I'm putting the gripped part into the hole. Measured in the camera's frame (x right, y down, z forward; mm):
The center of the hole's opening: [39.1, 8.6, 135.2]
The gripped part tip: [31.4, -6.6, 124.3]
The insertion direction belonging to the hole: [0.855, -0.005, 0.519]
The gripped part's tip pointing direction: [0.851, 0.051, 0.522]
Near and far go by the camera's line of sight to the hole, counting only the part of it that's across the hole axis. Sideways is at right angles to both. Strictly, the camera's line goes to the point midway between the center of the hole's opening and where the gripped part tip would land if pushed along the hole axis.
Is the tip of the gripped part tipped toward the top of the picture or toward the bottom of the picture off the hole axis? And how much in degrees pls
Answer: 3° down

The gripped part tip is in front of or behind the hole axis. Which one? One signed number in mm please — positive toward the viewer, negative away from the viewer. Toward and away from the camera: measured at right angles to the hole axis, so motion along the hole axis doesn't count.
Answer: 5.6

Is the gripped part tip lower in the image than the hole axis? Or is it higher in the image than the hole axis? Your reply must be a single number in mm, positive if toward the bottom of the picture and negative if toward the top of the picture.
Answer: -15.3
